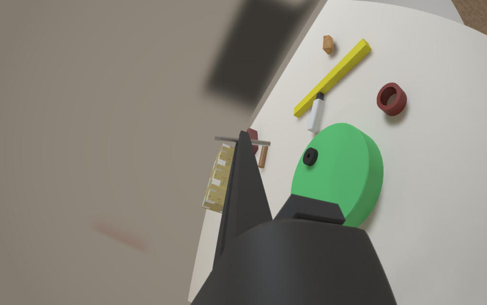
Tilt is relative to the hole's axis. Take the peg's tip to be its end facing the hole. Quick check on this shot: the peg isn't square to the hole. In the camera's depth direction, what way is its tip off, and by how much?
Toward the camera, 6°
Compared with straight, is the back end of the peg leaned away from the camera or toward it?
Away from the camera
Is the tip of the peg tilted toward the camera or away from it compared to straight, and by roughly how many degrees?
Toward the camera, 6°
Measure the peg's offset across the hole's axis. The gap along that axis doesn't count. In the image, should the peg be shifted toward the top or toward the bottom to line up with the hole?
Toward the top
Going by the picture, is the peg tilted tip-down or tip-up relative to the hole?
tip-up
